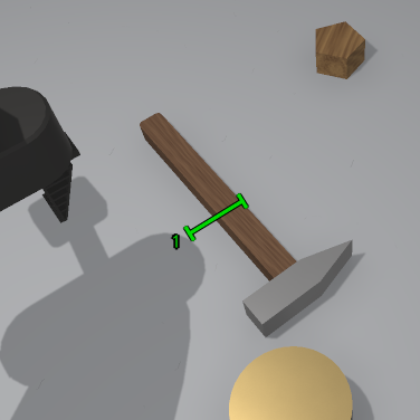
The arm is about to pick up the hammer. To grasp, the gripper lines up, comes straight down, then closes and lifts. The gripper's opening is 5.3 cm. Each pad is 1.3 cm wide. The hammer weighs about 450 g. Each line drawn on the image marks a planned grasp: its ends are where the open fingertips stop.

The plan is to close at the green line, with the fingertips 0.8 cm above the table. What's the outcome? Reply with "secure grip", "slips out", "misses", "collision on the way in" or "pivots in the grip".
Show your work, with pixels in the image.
Open fingertips: (189, 233) and (242, 201)
Way in: clear.
The fingers overlap it by 1.1 cm from their tips.
Width at the pads: 2.4 cm
Once gripped, the pads press on it about 10° from head-on.
Weight: about 450 g
Center of mass: (284, 277), 8.5 cm horizontally from the middle of where it's gripped
That's more twist than the pads can resist.
Answer: pivots in the grip
